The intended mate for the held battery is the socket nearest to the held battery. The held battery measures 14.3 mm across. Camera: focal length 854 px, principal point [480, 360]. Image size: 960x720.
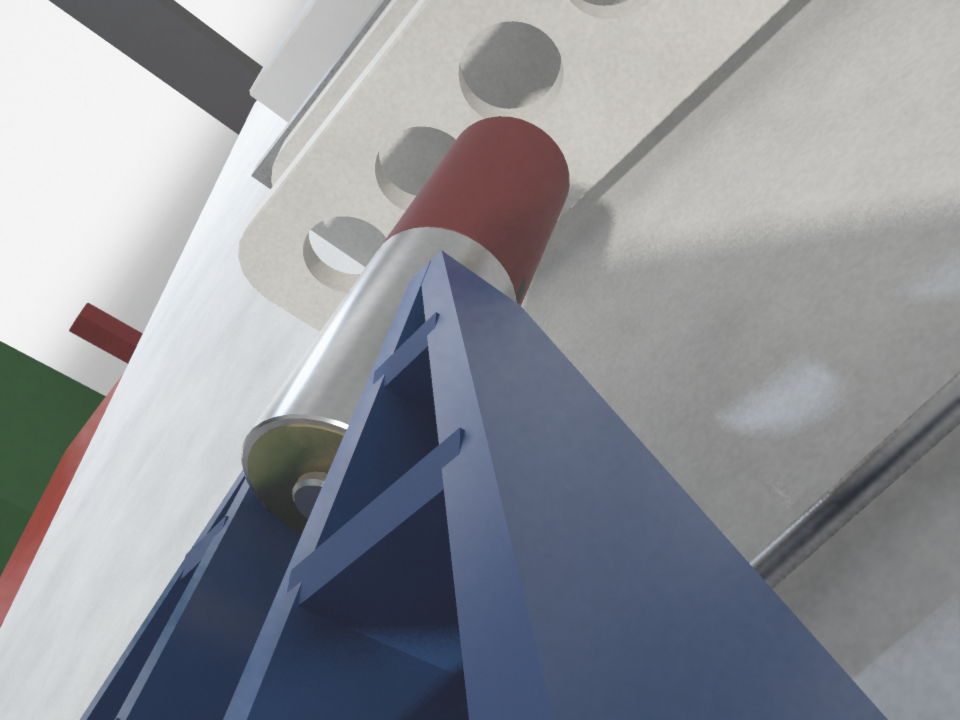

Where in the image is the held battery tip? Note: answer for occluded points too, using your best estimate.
[508, 174]

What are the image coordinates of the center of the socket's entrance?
[511, 74]

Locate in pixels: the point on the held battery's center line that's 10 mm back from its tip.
[485, 217]

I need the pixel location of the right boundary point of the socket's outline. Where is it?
[563, 72]

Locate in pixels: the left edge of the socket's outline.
[458, 77]

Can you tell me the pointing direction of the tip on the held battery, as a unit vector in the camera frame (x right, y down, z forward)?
[0.28, -0.61, 0.74]

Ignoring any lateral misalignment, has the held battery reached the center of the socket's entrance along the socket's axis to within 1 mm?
No

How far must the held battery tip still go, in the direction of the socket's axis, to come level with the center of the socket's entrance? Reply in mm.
31.8 mm

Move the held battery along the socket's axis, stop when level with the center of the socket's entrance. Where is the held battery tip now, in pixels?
[506, 70]

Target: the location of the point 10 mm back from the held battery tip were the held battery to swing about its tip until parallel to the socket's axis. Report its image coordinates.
[509, 219]

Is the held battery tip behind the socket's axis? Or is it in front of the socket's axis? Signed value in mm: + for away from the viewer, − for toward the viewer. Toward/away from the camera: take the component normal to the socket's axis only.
-0.6

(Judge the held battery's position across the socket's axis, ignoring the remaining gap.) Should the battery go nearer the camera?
No

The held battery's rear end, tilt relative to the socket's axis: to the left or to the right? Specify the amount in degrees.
Left, 15.1 degrees
